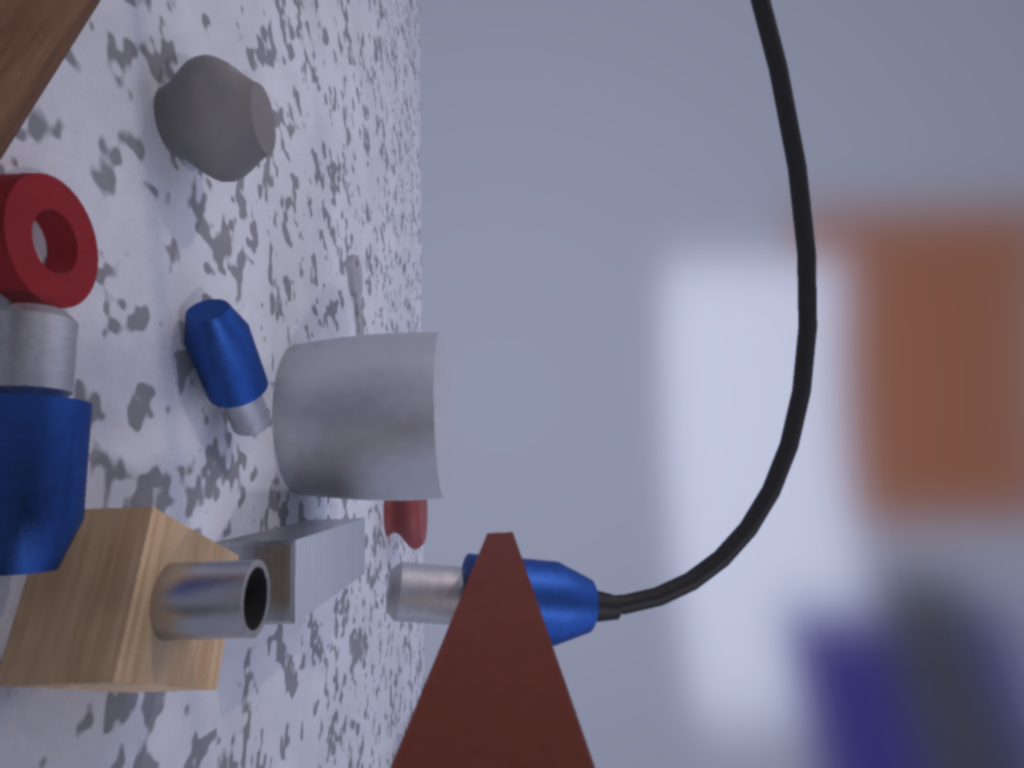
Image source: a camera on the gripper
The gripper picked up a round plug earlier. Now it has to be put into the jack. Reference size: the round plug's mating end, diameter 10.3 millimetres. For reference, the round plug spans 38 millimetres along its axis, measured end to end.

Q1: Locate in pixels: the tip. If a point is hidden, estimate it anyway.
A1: (388, 590)
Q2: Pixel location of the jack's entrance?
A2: (255, 598)
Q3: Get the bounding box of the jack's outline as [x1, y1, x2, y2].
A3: [243, 566, 267, 630]
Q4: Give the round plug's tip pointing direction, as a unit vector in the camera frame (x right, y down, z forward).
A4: [-0.96, -0.15, -0.22]
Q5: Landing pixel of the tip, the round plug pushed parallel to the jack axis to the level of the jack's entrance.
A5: (261, 594)
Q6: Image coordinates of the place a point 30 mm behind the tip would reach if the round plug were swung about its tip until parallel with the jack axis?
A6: (555, 585)
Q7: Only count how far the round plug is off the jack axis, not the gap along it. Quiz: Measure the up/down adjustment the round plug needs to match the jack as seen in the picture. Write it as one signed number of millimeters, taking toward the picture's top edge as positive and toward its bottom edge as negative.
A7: -0.7 mm
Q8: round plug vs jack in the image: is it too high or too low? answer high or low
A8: high
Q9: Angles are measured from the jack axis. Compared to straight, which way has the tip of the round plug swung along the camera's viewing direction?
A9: Toward the camera
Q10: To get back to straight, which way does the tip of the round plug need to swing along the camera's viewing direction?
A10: Away from the camera
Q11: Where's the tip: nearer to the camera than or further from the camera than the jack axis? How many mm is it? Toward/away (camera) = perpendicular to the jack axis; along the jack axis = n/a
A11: Further, 2.4 mm
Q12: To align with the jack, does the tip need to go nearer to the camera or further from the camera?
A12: Nearer
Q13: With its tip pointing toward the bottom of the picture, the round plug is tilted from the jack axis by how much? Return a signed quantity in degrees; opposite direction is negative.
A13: -6
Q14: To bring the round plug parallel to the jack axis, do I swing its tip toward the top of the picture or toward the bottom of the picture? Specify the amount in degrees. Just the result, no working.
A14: Down, 6 degrees
